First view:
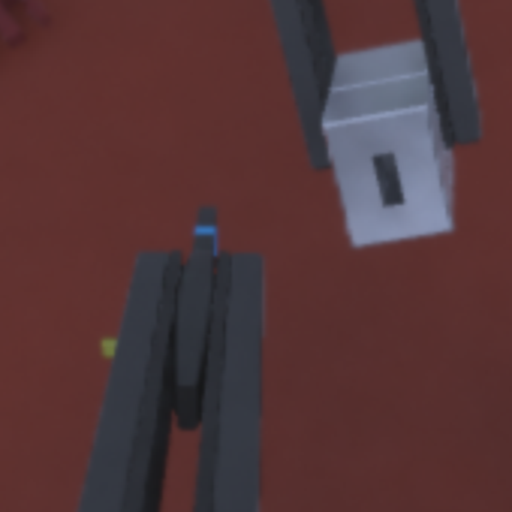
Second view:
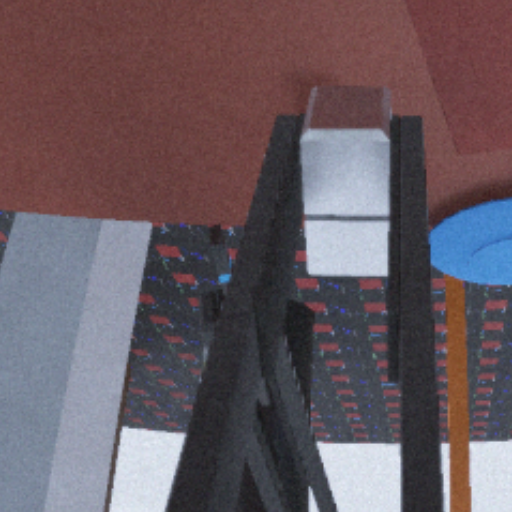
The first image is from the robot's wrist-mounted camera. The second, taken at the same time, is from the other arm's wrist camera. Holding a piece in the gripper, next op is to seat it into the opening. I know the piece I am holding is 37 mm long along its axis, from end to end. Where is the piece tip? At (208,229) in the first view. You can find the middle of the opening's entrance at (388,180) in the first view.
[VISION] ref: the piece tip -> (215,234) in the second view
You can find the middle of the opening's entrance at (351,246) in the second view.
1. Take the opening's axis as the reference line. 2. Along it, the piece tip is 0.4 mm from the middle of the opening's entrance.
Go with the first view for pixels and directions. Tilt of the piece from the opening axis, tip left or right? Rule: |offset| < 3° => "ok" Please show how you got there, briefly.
Tip at (208,229)
30 mm back along its center line: (191,368)
If it were straight, that would be at (150,376)
The difference has a component of 38.7 px right
At about 10.92 px/mm, that's 38.7 / 10.92 = 3.5 mm
Its back end leans asin(3.5 / 30) = 7° that way, so its tip points left
=> Left
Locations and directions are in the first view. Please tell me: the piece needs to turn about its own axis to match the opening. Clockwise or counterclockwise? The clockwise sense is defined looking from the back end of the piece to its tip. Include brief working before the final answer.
Across its tip, its midline runs from (199,229) to (217,229)
Matched to the opening, that would run from (199,231) to (217,227)
So it's rolled about 14° clockwise
=> Counterclockwise
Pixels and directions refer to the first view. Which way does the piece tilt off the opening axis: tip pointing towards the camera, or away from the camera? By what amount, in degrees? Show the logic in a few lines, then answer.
If it were straight, the piece would be seen about 30° from end-on
It's seen about 26° from end-on
Its back end leans 30 - 26 = 4° towards the camera, so its tip points away from the camera
=> 4° away
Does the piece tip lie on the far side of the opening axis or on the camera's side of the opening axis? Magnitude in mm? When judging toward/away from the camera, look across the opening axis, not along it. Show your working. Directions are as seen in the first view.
The first view: tip at (208,229), opening at (388,180)
The second view: tip at (215,234), opening at (351,246)
Let g be the gap along the axis, d the offset away from the first view's camera, and s the offset to the right in the first view
s ≈ -18.2 mm
In the first view it looks 7.7 mm out along the axis: 0.43 g + 0.89 d + 0.14 s = 7.7
In the second view it looks -1.9 mm out along the axis: 0.81 g - 0.54 d - 0.22 s = -1.9
Solving: g = 0.3 mm, d = 11.4 mm
=> 11.4 mm to the far side
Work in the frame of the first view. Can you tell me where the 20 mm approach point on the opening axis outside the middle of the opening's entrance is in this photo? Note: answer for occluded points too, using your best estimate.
(379,268)
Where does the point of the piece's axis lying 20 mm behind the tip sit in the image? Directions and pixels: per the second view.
(243,329)
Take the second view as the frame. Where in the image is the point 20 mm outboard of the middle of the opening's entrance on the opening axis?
(355,341)
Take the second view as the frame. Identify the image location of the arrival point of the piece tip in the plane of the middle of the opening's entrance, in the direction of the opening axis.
(215,232)
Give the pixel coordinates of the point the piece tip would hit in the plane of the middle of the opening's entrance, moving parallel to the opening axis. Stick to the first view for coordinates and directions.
(208,227)
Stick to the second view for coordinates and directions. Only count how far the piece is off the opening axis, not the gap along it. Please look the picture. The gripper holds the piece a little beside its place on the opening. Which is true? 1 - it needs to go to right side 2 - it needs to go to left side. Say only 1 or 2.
1
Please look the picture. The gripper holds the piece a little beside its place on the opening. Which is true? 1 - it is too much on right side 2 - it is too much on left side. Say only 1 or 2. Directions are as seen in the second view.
2
